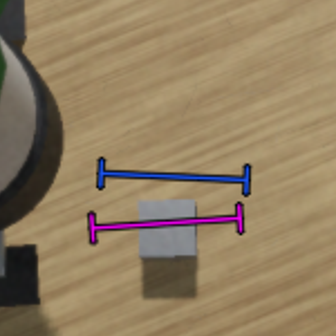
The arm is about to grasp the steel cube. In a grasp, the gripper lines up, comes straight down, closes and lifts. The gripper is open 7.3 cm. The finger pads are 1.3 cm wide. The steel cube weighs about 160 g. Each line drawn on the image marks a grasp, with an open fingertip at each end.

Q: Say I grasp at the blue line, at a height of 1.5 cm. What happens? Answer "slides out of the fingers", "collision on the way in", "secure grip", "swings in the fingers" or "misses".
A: misses
